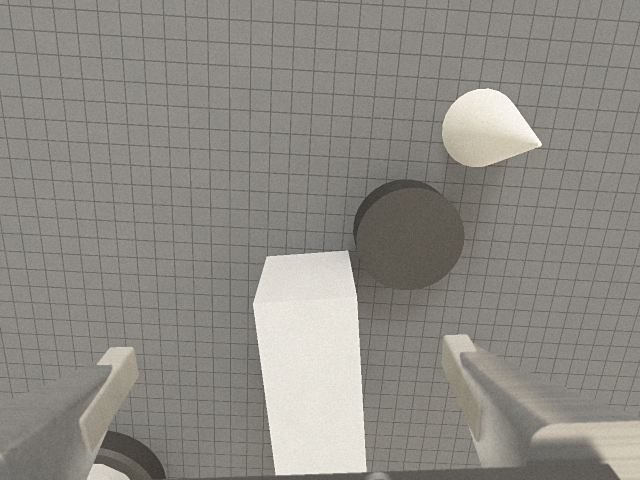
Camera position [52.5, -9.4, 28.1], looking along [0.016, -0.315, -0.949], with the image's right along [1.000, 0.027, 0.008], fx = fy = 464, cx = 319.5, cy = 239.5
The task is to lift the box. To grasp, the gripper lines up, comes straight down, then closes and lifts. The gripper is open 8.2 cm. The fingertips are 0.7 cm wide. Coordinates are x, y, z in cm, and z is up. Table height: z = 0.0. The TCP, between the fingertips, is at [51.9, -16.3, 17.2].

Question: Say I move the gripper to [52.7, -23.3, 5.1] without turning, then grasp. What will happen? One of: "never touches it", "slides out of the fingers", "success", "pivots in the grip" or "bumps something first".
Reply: success
